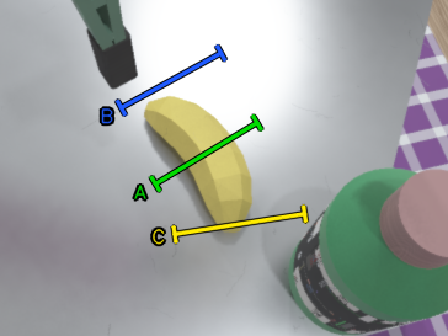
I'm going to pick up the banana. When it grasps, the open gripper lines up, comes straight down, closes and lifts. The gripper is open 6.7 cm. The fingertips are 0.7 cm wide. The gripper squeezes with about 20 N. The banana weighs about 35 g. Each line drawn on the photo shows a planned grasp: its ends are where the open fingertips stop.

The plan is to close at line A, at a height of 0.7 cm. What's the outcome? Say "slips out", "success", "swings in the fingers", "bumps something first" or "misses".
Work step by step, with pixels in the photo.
Open fingertips: (155, 183) and (257, 122)
Way in: clear.
The fingers overlap it by 1.8 cm from their tips.
Width at the pads: 2.9 cm
Once gripped, the pads press on it head-on.
Weight: about 35 g
Center of mass: (203, 151), 0.3 cm horizontally from the middle of where it's gripped
The pads can hold that.
Answer: success
